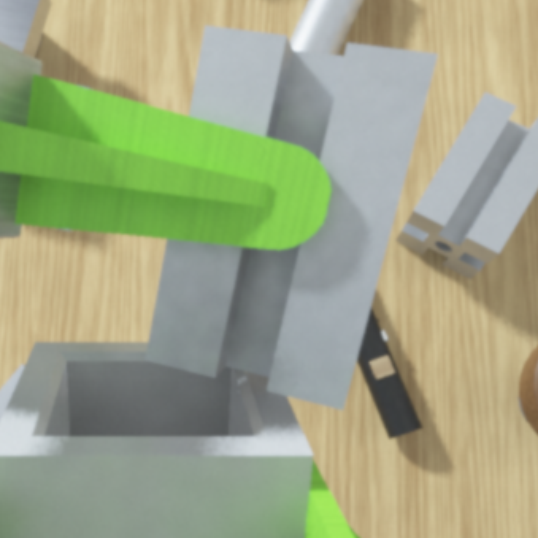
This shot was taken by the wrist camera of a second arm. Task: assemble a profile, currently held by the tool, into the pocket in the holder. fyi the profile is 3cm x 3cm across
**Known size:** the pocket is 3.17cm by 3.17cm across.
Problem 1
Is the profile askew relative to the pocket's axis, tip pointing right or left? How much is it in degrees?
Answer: 9 degrees left

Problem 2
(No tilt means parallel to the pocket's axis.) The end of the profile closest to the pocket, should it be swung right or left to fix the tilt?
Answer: It should be swung right.

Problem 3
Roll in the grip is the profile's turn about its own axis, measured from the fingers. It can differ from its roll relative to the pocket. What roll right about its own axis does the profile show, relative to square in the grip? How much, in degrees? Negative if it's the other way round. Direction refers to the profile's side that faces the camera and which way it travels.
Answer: -1

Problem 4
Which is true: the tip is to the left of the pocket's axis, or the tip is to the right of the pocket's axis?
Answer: Right

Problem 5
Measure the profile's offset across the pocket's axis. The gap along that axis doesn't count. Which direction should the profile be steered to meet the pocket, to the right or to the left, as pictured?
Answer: It should be steered to the left.

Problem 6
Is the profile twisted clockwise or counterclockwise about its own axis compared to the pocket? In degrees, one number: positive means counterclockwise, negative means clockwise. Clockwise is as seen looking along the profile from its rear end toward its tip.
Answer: -18

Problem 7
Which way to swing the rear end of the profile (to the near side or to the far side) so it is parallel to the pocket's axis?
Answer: Near side

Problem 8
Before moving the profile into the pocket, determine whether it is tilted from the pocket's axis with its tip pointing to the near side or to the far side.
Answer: Near side

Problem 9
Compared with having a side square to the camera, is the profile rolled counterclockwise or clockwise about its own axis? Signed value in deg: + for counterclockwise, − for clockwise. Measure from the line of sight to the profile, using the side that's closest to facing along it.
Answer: -6

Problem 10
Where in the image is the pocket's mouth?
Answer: (149, 388)

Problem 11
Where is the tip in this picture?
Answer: (256, 363)

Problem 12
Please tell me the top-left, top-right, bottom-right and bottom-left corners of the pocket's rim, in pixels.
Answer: (66, 354), (232, 354), (255, 431), (42, 431)

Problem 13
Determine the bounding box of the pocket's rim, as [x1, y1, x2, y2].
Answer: [42, 354, 255, 431]

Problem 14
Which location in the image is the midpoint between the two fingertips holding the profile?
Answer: (331, 207)

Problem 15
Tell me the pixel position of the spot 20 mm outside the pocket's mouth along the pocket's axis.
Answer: (149, 273)

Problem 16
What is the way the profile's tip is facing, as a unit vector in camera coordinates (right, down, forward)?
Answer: [-0.17, 0.95, 0.27]

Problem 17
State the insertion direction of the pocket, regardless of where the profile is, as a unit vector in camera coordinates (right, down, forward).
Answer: [0.00, 0.92, 0.38]

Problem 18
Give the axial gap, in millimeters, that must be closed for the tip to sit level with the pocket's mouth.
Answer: 4.5 mm

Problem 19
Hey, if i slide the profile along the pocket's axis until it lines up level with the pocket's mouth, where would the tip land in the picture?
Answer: (254, 388)
